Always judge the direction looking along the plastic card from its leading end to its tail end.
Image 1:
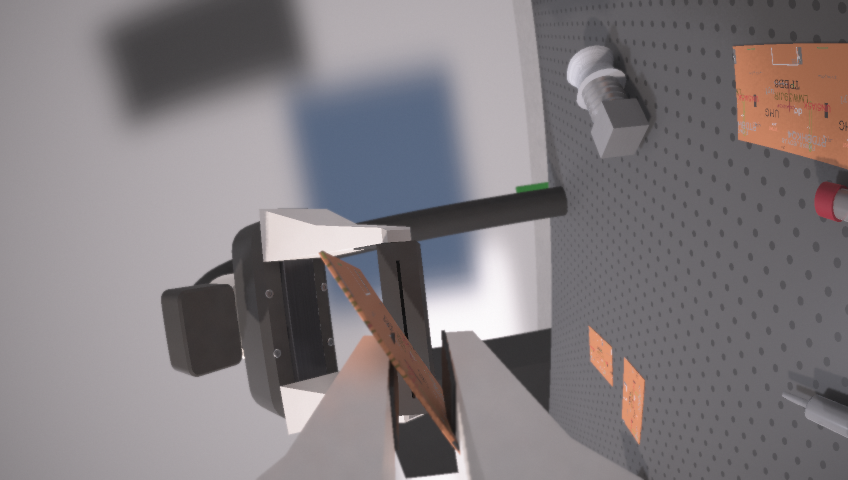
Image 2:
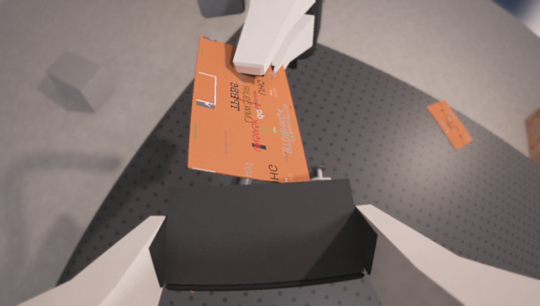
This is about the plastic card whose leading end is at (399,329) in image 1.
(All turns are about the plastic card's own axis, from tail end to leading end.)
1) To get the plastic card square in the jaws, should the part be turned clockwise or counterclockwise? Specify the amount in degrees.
31° counterclockwise

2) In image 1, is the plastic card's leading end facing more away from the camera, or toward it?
away
